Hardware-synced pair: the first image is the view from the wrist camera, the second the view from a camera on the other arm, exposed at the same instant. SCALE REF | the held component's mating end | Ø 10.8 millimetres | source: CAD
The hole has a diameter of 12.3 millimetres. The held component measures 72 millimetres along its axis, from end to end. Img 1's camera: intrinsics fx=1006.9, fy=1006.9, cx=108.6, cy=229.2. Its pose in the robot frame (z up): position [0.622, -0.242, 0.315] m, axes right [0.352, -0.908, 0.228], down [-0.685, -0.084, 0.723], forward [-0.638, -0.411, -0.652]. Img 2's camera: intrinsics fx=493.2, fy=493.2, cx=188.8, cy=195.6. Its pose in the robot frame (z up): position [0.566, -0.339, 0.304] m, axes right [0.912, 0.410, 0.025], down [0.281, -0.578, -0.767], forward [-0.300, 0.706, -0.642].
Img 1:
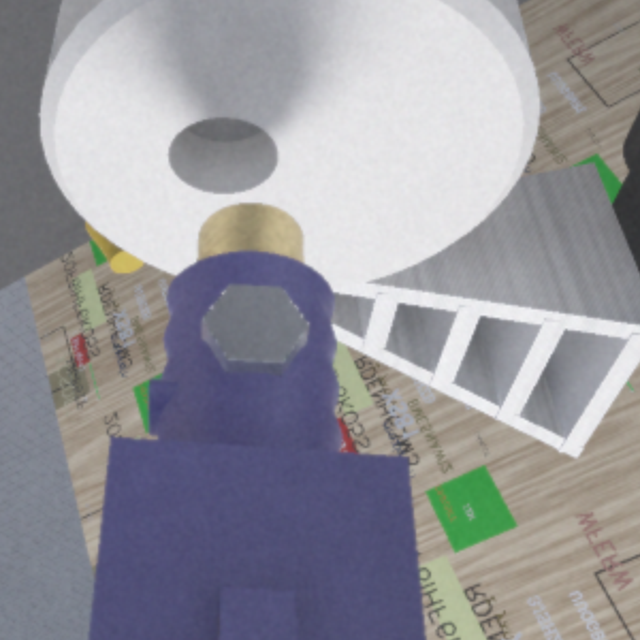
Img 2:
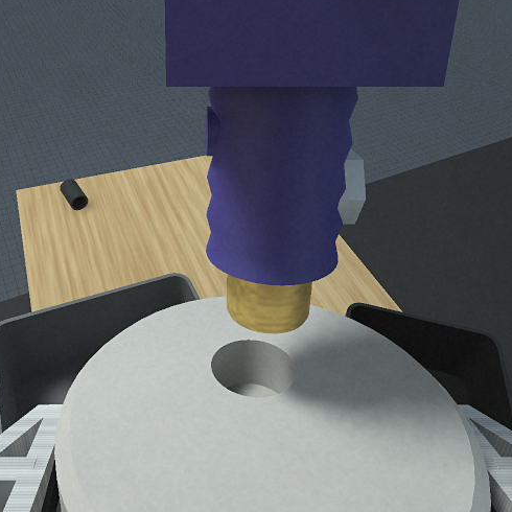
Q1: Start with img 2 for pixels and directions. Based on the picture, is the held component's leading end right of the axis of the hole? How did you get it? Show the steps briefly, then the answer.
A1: Tip at (267, 309), hole at (253, 366)
Gap along the axis ≈ 11.8 mm
Pushed straight in, it lands at (262, 381)
Its miss has a component of 10.0 px right
Scale that way ≈ 7.1 px/mm
Offset = 10.0 / 7.1 = 1.4 mm
Final answer: Yes
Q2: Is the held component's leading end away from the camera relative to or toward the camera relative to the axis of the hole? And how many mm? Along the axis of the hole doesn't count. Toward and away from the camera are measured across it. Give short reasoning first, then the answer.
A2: Img 2: tip at (267, 309), hole at (253, 366)
Img 1: tip at (250, 235), hole at (222, 157)
Let g be the gap along the axis, d the offset away from img 2's camera, and s the offset to the right in img 2
s ≈ 1.4 mm
In img 2 it looks 7.2 mm out along the axis: 0.77 g + 0.64 d - 0.01 s = 7.2
In img 1 it looks 3.1 mm across the axis (right is positive): -0.98 d + 0.18 s = 3.1
Solving: g = 11.8 mm, d = -2.9 mm
Final answer: 2.9 mm toward
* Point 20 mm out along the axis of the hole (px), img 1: (217, 303)
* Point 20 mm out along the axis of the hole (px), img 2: (260, 242)
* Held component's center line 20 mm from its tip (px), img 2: (276, 164)
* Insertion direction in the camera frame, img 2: [0.00, 0.93, 0.36]
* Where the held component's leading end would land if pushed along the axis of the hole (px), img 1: (251, 152)
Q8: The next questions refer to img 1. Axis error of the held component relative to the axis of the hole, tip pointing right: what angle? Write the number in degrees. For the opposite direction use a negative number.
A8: 0
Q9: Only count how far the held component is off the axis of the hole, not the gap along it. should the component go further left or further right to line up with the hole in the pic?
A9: further left
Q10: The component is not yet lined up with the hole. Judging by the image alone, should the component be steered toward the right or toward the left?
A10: Toward the left
